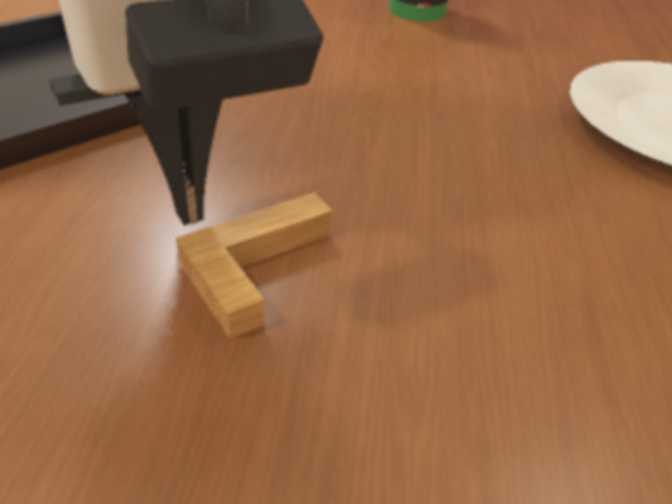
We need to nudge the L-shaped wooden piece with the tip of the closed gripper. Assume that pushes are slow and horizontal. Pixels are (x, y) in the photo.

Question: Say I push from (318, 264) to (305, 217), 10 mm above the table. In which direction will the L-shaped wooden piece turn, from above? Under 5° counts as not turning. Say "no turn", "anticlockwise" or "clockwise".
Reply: anticlockwise
